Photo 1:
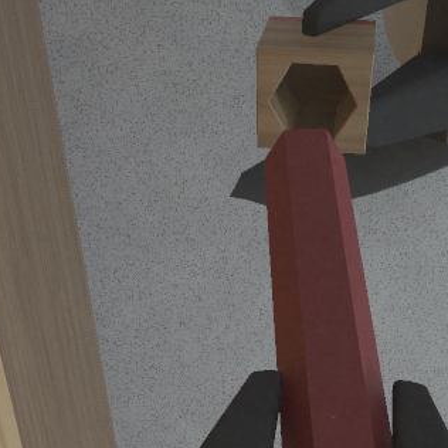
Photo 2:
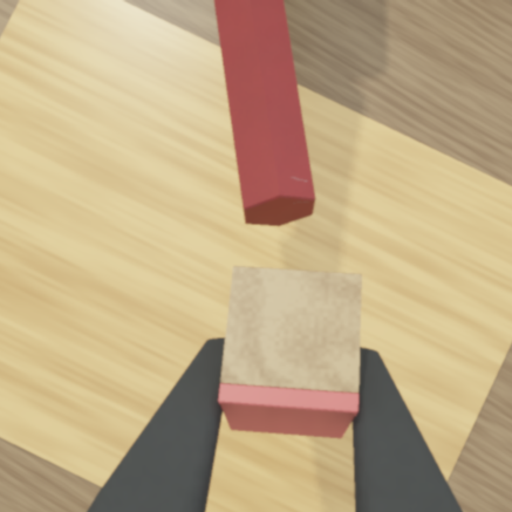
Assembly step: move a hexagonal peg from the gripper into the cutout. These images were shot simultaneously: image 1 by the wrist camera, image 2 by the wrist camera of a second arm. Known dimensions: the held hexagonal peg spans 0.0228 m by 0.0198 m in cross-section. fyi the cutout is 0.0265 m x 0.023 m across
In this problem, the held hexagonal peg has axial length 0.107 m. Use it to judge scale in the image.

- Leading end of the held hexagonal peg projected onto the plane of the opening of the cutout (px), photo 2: [272, 295]

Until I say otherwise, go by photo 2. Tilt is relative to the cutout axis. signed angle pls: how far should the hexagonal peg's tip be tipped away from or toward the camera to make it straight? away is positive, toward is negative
-9°

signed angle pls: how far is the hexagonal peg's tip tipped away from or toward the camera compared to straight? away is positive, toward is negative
+9°
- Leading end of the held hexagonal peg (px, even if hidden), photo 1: [304, 158]
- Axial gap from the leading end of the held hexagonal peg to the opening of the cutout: 25 mm
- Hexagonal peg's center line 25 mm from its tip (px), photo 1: [311, 217]
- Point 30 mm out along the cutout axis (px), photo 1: [304, 144]
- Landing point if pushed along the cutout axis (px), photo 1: [311, 123]
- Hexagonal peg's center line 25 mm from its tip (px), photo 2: [267, 130]
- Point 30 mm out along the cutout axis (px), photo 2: [302, 198]
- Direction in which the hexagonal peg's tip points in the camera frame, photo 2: [0.14, 0.98, -0.17]

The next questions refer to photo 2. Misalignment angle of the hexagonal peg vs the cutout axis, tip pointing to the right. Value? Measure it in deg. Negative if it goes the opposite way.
12

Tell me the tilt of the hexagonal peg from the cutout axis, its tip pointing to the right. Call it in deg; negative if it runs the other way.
12
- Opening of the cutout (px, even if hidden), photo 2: [295, 297]
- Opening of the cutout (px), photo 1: [312, 103]
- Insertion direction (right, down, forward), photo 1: [0.11, -0.64, 0.76]
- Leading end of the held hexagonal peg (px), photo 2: [279, 212]

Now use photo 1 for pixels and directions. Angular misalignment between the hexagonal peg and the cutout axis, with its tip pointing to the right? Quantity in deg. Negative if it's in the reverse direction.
-11

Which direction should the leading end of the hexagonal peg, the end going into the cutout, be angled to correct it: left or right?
right
